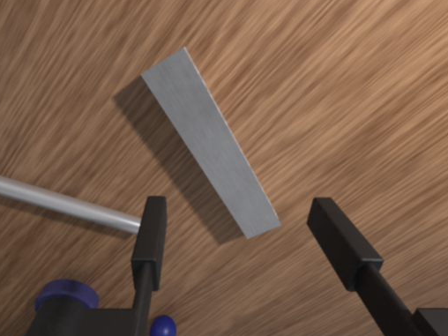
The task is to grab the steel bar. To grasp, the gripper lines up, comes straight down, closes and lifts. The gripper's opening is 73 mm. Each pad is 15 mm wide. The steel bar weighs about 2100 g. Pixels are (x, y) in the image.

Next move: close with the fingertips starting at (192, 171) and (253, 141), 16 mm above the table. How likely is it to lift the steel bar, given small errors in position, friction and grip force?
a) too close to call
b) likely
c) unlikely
a
